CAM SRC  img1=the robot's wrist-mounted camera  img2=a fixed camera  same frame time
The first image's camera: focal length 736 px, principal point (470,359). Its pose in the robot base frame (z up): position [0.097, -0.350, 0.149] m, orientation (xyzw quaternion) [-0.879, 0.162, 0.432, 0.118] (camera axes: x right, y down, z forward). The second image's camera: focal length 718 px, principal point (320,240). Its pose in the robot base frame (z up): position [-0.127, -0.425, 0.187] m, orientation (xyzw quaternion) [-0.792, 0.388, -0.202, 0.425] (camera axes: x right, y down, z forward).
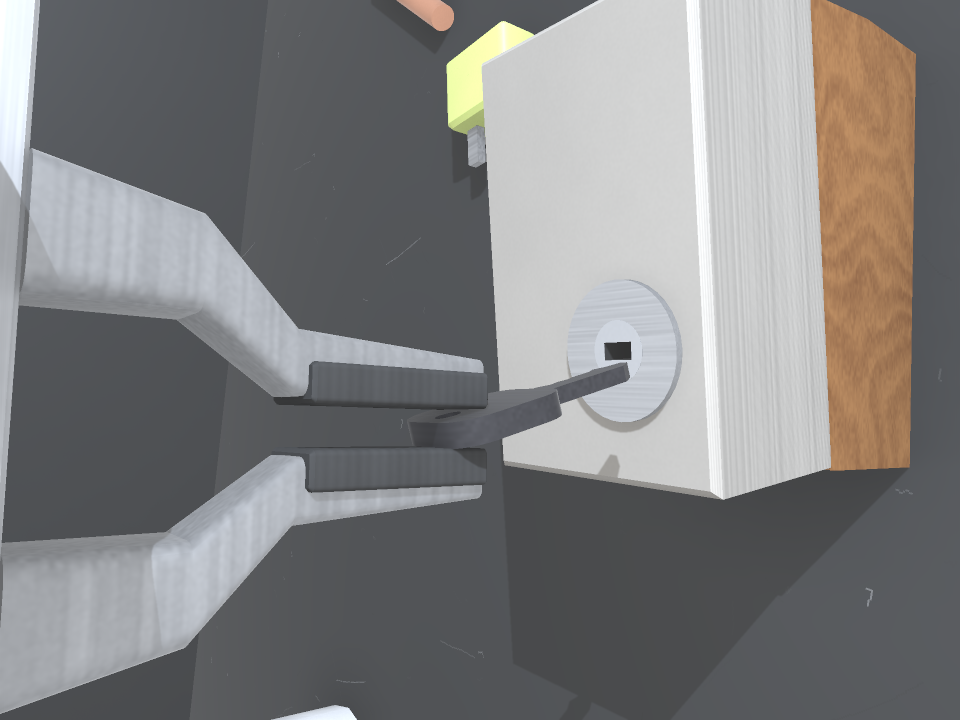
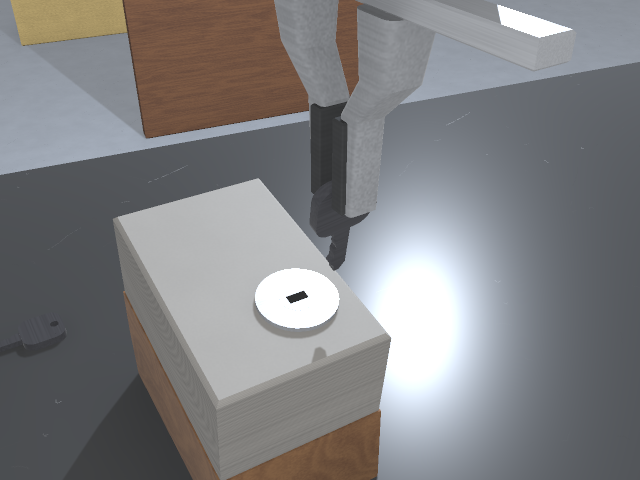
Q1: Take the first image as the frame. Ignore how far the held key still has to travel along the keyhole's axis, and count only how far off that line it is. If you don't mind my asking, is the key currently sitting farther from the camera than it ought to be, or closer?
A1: closer
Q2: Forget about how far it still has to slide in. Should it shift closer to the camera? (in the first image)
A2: No
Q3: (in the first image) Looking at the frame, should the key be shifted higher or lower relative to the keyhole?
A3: Higher
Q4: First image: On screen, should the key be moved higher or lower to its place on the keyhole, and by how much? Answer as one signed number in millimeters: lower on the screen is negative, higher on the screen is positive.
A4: +3.5 mm
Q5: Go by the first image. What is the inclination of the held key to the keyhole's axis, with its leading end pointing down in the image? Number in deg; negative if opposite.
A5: -9
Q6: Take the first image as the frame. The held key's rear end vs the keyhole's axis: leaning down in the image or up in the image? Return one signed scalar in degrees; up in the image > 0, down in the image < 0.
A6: -9
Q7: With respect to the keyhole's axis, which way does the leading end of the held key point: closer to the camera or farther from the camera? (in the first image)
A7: Closer
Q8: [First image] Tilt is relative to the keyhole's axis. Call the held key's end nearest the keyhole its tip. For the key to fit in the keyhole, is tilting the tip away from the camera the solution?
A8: Yes
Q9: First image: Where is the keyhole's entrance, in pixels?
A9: (617,351)
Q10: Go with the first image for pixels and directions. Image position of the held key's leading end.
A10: (624,370)
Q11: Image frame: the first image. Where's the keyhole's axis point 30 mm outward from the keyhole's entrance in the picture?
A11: (496,360)
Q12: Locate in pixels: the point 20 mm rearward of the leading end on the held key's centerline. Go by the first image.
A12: (534,399)
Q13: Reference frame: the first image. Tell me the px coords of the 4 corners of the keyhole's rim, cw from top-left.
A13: (604,342), (630,341), (631,359), (605,360)
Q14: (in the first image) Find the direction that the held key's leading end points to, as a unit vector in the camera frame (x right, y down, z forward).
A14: [0.82, -0.23, 0.53]
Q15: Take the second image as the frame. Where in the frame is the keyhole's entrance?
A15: (297,297)
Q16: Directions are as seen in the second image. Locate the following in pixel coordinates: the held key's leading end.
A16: (333,267)
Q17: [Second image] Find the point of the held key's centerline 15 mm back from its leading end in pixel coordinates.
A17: (338,237)
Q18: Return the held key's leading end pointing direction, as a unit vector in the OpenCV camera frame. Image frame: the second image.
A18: [-0.07, 0.63, 0.77]
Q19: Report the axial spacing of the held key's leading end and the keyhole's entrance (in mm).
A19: 11.1
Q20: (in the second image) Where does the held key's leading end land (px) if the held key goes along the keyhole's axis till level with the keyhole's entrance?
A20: (331,291)
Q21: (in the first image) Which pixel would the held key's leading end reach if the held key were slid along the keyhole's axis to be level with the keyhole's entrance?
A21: (666,365)
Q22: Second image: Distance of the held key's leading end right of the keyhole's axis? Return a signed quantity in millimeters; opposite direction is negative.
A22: +11.1
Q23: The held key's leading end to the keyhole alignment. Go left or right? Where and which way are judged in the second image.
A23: Left
